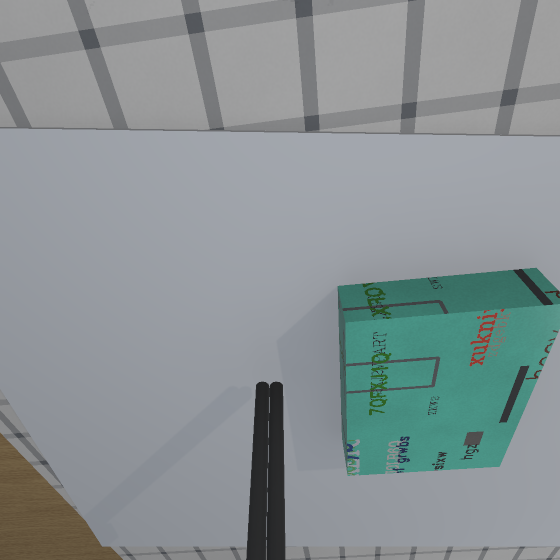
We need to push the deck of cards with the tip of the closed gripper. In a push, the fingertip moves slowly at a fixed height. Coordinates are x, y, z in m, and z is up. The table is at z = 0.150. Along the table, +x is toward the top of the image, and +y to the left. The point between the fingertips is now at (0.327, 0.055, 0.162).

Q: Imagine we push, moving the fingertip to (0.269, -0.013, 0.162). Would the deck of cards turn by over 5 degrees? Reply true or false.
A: true
